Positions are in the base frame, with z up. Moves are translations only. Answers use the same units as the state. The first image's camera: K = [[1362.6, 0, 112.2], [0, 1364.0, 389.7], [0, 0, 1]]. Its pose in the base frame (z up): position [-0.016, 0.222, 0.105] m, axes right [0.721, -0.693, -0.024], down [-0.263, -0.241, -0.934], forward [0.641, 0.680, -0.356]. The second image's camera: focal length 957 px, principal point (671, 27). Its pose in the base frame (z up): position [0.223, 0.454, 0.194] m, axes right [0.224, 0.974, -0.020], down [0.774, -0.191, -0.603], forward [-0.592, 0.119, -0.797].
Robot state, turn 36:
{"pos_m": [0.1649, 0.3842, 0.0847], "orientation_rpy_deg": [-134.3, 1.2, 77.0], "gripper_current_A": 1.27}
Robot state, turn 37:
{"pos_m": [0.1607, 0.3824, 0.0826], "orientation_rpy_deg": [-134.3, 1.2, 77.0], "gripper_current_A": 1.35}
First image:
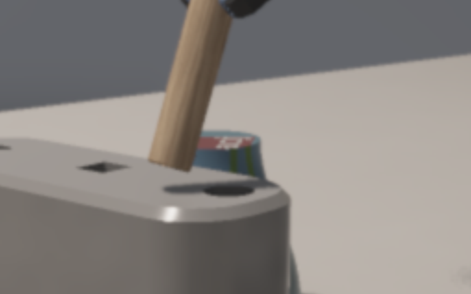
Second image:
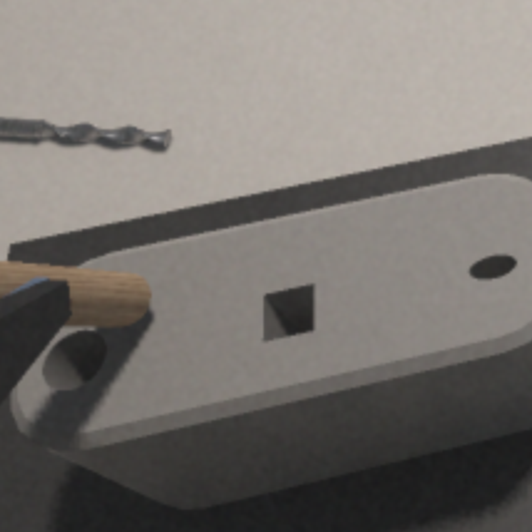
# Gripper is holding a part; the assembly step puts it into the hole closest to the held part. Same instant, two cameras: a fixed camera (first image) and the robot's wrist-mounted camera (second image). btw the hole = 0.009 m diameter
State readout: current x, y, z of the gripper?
[0.1607, 0.3824, 0.0826]

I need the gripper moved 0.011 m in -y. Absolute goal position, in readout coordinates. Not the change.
[0.1607, 0.3714, 0.0826]
